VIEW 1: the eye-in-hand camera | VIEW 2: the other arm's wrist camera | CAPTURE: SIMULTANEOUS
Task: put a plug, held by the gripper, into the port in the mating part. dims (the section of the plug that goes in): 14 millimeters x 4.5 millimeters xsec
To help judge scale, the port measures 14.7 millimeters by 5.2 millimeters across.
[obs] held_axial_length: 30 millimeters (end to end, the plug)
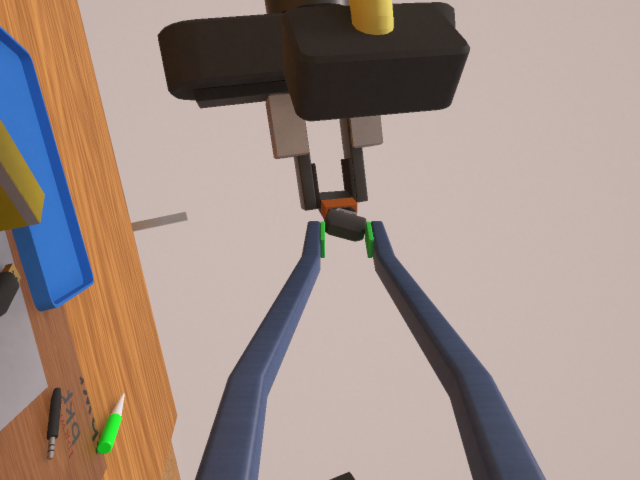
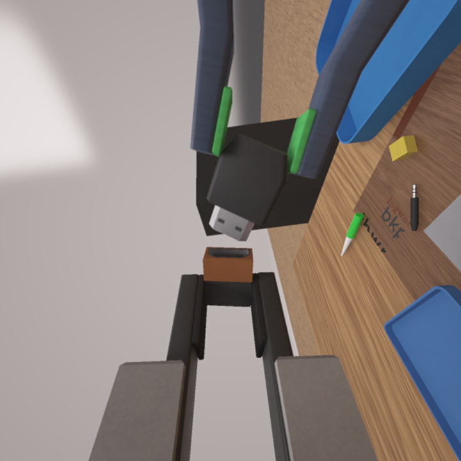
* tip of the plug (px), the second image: (227, 232)
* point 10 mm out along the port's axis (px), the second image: (228, 229)

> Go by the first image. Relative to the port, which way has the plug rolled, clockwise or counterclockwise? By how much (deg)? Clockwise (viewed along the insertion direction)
clockwise, 14.0°

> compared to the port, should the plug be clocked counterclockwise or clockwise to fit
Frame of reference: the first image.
counterclockwise

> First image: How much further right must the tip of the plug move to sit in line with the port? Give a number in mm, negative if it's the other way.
-0.1
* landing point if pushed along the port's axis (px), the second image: (227, 257)
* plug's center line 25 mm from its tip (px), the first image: (343, 229)

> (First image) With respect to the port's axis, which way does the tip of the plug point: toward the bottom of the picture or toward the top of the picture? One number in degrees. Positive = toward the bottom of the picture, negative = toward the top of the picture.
5.4

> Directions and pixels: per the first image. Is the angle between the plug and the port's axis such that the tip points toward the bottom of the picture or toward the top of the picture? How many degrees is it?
down, 5.4°
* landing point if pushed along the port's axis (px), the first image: (341, 207)

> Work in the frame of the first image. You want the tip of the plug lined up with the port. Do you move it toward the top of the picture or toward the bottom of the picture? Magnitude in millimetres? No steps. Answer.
down, 3.1 mm

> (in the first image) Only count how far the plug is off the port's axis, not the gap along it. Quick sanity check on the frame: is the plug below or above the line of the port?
Above
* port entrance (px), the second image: (228, 252)

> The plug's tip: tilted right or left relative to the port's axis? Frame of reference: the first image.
right

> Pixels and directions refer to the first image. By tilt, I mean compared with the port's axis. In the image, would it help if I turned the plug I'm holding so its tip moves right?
No
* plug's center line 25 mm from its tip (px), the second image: (256, 161)
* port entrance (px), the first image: (341, 212)
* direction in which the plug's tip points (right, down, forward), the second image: [-0.32, 0.79, 0.51]
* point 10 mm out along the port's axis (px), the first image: (346, 219)
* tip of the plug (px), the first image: (346, 214)
